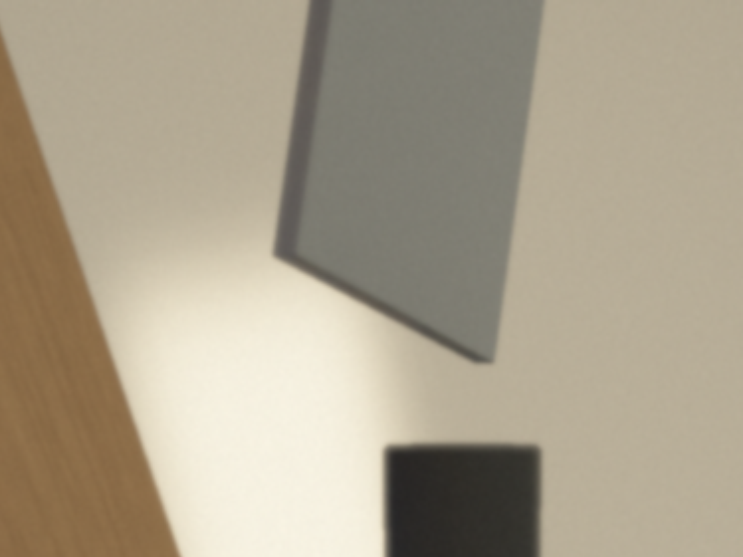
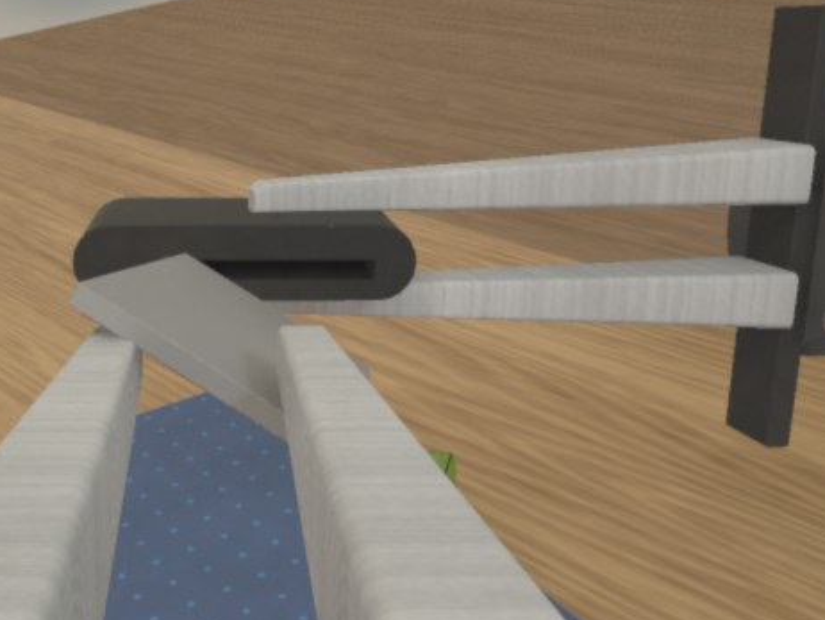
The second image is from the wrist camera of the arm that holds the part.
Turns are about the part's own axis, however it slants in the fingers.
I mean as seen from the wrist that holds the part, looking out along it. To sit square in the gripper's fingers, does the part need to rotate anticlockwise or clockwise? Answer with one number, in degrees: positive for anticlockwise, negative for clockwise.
31
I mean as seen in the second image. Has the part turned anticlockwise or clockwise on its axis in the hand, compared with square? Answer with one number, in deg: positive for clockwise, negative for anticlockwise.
31
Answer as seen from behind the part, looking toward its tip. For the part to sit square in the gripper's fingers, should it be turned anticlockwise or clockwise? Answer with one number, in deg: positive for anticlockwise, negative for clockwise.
31
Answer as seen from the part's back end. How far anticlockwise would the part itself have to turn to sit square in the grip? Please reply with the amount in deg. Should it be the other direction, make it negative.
31
